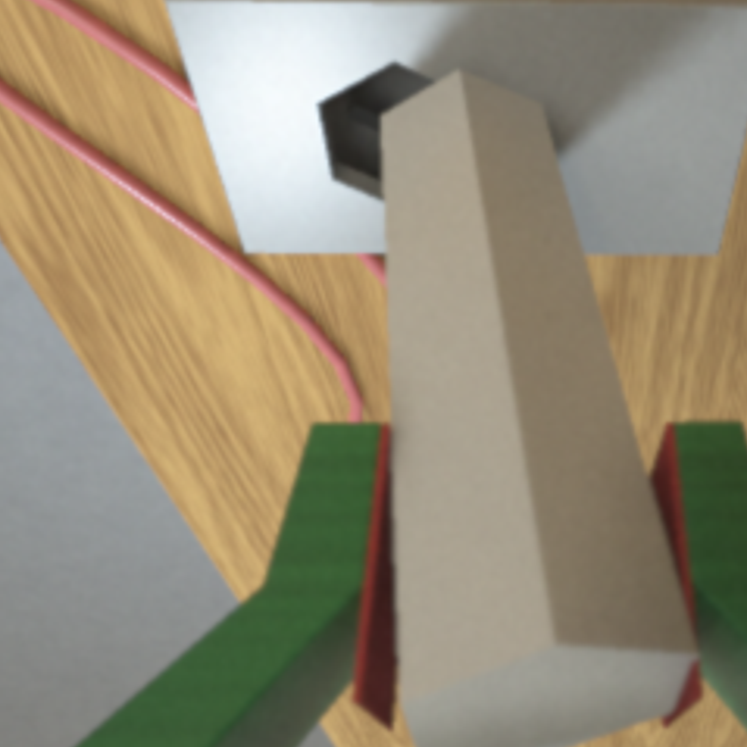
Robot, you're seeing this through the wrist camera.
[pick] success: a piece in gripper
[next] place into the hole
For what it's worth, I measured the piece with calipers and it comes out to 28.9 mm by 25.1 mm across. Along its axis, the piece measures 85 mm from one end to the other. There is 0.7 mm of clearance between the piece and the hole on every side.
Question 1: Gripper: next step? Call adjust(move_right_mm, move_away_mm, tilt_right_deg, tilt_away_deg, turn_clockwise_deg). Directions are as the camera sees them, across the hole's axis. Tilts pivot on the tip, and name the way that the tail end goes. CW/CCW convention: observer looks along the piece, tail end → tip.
adjust(-9.7, 2.6, -8, 1, 0)

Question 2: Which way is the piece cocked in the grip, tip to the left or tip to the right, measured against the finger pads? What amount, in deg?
8° left
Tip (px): (464, 147)
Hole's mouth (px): (404, 143)
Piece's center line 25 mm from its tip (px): (480, 252)
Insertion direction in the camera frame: [-0.02, -0.70, 0.72]
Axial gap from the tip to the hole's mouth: 2.0 mm
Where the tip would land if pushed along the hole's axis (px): (465, 140)
